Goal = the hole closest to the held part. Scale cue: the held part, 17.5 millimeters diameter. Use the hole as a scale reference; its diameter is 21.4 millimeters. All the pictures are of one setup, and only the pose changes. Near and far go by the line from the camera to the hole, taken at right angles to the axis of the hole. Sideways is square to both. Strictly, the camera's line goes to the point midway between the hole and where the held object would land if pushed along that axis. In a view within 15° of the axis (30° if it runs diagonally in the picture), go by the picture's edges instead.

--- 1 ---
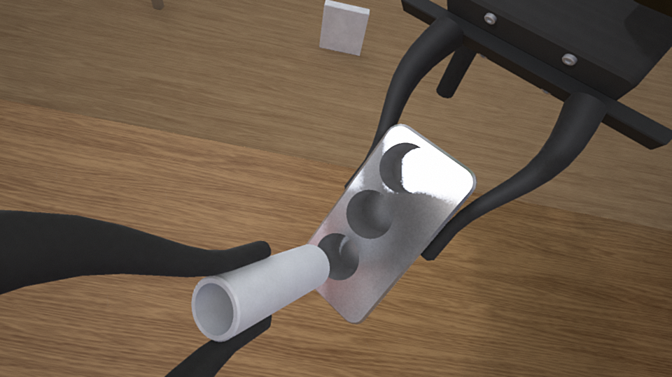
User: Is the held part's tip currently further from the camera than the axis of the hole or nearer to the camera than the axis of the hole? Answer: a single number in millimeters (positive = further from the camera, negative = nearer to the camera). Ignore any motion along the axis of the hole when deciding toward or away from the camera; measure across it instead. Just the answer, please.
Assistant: +3.7
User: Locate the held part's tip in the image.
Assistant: (310, 265)
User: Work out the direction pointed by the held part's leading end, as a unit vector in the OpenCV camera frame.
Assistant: [0.43, 0.00, 0.90]

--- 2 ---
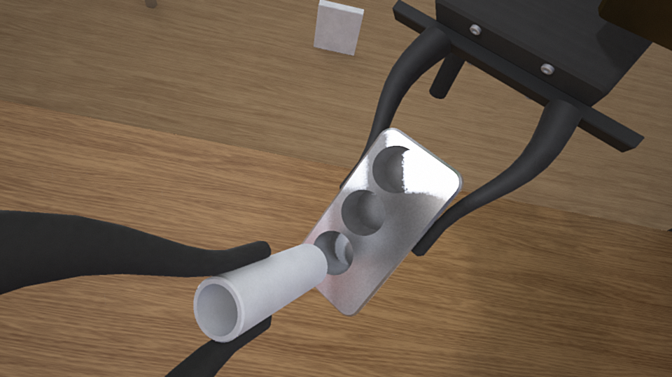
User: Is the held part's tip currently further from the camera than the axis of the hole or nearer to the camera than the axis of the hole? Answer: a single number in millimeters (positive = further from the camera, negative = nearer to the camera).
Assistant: 0.0
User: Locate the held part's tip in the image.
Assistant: (308, 264)
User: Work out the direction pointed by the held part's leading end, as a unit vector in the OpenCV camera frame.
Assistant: [0.39, -0.01, 0.92]
